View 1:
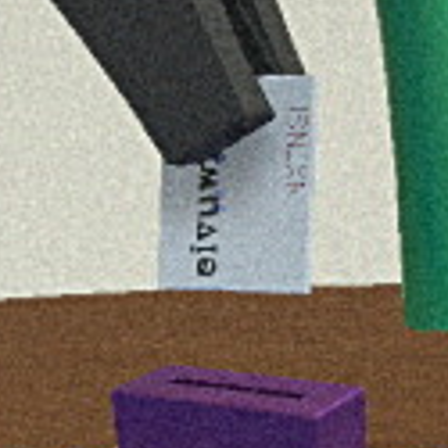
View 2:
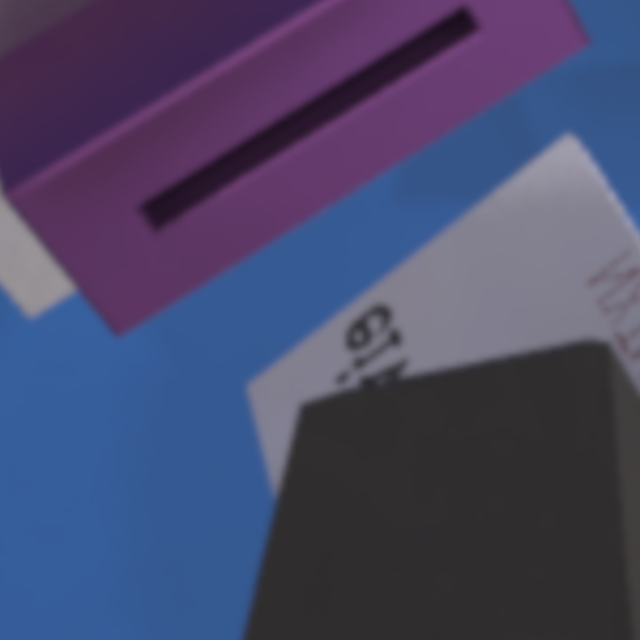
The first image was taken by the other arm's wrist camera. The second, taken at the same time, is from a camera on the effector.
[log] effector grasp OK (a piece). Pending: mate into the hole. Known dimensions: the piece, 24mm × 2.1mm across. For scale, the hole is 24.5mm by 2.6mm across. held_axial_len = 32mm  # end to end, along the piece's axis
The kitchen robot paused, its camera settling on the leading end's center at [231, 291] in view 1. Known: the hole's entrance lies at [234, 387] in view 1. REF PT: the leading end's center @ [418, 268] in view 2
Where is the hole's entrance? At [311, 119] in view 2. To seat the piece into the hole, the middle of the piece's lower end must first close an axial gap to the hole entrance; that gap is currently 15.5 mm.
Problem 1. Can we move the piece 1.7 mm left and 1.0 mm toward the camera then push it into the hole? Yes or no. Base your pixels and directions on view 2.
No. Tilt the piece's back end 2 degrees right and 13 degrees away from the camera, pivoting on its leading end. Twist it 8 degrees clockwise, as seen from its back end. Then make that move, and slide it straight in.
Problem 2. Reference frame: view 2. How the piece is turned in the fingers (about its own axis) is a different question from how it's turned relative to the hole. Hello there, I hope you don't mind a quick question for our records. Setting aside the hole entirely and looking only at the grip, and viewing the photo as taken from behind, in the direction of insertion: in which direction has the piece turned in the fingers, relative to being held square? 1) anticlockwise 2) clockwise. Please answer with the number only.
1
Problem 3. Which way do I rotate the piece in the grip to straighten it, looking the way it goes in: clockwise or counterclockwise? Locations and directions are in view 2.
clockwise
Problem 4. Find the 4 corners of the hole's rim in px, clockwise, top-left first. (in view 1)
[165, 381], [174, 377], [308, 393], [299, 398]
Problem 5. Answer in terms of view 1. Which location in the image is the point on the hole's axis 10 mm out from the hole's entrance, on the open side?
[229, 324]
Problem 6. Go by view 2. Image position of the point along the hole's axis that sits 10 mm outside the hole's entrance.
[358, 214]
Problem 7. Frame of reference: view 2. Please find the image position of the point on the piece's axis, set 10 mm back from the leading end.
[456, 357]
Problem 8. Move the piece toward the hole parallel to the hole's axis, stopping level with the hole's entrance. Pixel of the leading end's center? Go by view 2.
[340, 118]
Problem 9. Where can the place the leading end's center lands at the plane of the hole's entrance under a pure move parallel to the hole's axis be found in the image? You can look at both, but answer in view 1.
[239, 390]
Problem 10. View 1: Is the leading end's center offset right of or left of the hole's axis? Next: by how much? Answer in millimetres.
Right, 0.7 mm
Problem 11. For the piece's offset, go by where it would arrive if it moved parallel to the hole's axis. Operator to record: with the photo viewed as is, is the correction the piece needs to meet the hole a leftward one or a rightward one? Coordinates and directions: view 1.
Leftward
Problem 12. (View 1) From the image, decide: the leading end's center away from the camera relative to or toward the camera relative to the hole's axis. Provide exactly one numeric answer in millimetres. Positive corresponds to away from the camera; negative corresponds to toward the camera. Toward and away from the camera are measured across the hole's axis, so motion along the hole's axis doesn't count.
-1.8
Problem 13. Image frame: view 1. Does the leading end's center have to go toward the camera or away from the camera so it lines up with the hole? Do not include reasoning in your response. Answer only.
Away
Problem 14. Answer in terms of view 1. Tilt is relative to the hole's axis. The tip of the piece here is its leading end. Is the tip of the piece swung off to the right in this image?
No.
